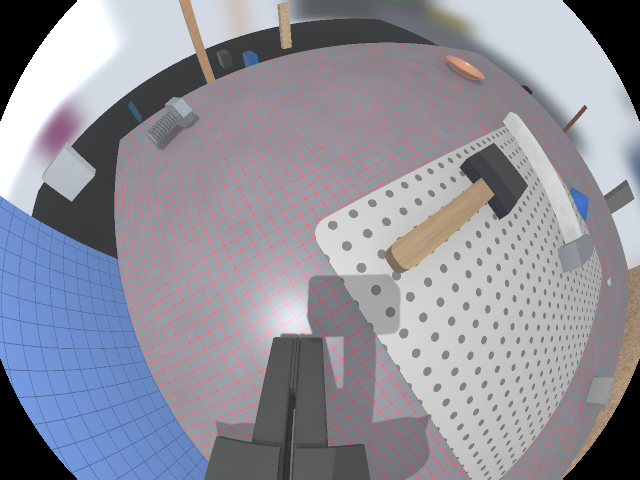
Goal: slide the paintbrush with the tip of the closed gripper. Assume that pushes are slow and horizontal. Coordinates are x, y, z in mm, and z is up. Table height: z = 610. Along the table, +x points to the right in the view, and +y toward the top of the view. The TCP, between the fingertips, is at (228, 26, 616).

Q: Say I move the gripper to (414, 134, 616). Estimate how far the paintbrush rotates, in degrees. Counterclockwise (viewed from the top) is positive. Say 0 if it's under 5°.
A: 14

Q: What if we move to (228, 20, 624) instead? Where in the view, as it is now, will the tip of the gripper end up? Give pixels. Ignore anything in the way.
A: (297, 364)
